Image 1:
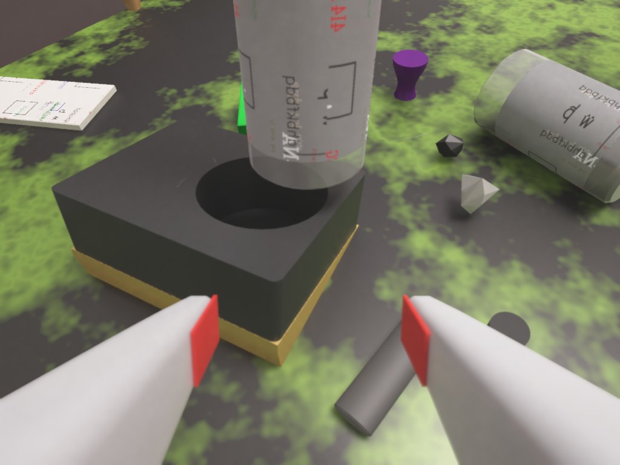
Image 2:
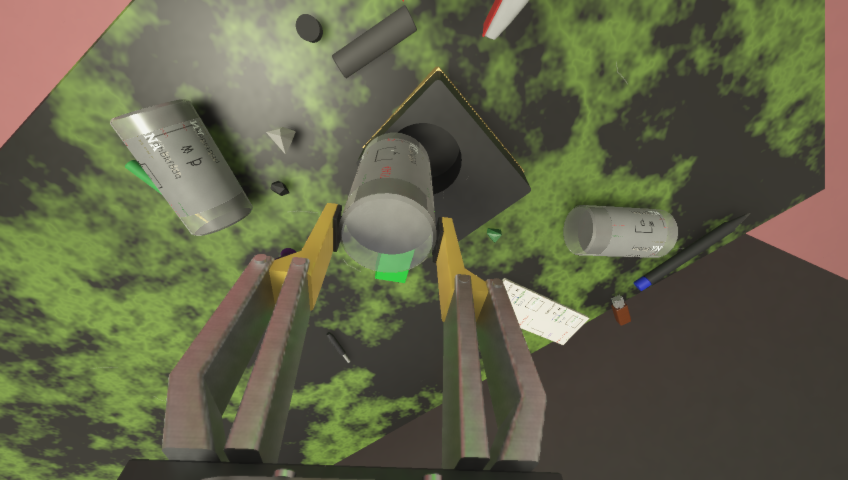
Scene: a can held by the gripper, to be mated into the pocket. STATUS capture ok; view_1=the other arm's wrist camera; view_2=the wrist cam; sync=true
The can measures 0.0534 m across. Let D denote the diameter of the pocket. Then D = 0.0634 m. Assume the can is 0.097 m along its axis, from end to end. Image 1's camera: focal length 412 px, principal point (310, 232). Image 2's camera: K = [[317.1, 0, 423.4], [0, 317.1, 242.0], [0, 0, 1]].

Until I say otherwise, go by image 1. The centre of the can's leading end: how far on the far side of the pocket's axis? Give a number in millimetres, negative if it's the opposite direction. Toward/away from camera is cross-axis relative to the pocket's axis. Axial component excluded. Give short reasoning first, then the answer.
Image 1: leading end at (307, 159), pocket at (262, 188)
Image 2: leading end at (396, 165), pocket at (423, 162)
Let g be the gap along the axis, d the offset away from image 1's camera, and s the offset to the right in image 1
s ≈ 20.7 mm
In image 1 it looks 13.7 mm out along the axis: 0.84 g + 0.54 d - 0.03 s = 13.7
In image 2 it looks 5.2 mm out along the axis: 0.4 g + 0.89 d - 0.19 s = 5.2
Solving: g = 14.7 mm, d = 3.7 mm
Answer: 3.7

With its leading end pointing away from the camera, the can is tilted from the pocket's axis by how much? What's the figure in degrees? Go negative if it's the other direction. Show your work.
Leading end at (307, 159)
50 mm back along its center line: (307, 47)
If it were straight, that would be at (314, 46)
The difference has a component of 1.3 px closer to the camera
At about 0.72 px/mm, that's 1.3 / 0.72 = 1.8 mm
Its tail end leans asin(1.8 / 50) = 2° that way, so its leading end points farther from the camera
Answer: 2

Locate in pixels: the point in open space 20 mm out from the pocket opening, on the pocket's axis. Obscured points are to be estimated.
(262, 151)

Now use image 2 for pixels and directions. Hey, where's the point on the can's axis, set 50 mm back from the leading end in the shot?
(392, 196)

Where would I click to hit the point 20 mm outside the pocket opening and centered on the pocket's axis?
(422, 172)

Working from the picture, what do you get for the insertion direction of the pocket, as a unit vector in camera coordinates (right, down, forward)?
[0.04, -0.61, 0.79]

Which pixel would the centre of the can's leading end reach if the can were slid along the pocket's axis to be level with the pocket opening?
(398, 158)

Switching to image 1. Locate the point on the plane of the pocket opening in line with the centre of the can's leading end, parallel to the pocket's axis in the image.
(305, 185)
